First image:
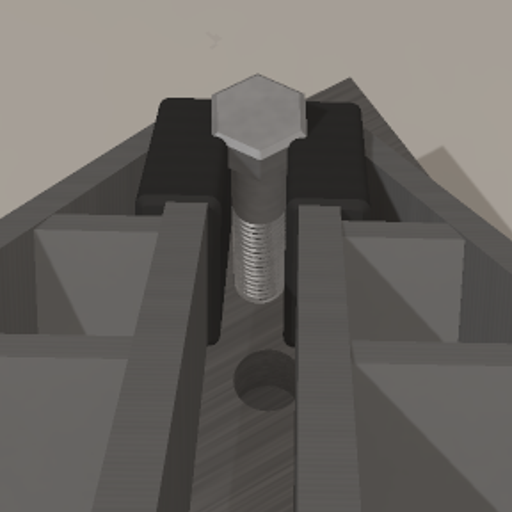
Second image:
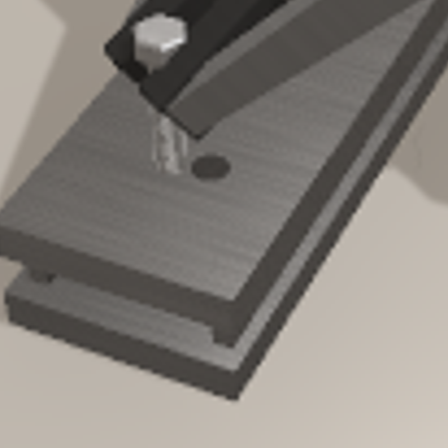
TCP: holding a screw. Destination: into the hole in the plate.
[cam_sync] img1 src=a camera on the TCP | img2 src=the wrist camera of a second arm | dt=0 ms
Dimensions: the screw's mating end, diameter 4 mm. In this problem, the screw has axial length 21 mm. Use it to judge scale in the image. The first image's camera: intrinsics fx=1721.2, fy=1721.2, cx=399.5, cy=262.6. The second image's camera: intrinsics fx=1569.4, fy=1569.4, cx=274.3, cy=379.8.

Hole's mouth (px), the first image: (268, 380)
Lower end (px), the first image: (259, 283)
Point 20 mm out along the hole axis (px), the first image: (269, 239)
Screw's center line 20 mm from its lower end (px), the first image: (258, 124)
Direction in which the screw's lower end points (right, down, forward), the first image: [-0.07, 0.54, 0.84]
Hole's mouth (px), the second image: (210, 167)
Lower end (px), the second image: (171, 165)
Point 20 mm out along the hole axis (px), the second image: (204, 44)
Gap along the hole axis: 3.9 mm
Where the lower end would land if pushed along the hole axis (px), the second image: (172, 188)
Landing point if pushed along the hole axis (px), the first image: (259, 308)

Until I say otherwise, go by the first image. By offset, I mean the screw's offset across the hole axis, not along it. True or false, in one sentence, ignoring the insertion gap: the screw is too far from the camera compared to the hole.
True, it is too far from the camera.

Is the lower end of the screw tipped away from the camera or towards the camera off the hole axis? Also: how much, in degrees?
Towards, 1°
